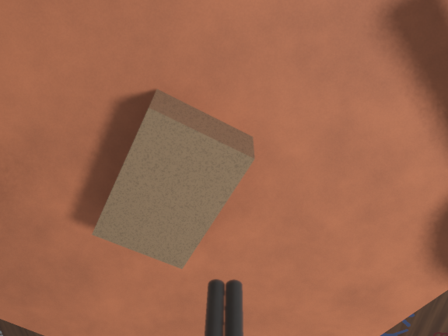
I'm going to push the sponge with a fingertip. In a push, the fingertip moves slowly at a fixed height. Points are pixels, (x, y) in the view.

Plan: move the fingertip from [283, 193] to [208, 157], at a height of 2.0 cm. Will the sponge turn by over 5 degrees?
Yes
